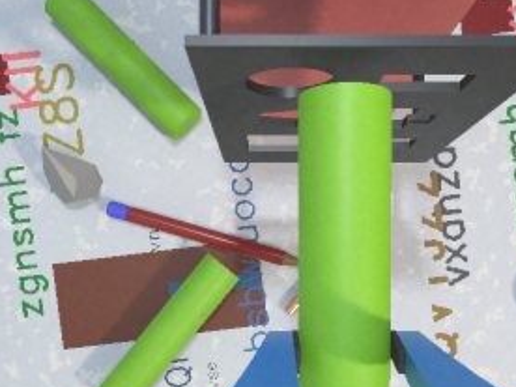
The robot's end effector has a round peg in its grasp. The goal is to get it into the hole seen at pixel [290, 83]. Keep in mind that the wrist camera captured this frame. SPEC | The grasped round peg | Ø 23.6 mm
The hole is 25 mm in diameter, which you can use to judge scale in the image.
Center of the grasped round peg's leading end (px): (344,97)
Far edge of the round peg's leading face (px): (342,110)
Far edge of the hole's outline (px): (292,97)
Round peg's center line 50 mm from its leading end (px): (343,293)
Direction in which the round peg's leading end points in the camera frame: [0.00, -1.00, -0.02]
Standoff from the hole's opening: 7.3 mm
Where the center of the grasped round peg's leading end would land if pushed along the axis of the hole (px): (344,68)
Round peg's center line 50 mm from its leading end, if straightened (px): (343,293)

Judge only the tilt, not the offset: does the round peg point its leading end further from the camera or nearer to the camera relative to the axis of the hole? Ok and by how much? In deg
0°

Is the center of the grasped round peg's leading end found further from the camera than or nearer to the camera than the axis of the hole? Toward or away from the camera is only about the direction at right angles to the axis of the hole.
Nearer

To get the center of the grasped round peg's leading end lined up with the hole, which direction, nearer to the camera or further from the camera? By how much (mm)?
Further, 10.9 mm

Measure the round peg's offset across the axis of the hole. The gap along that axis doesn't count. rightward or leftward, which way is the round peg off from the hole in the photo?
rightward

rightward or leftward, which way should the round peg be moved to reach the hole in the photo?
leftward
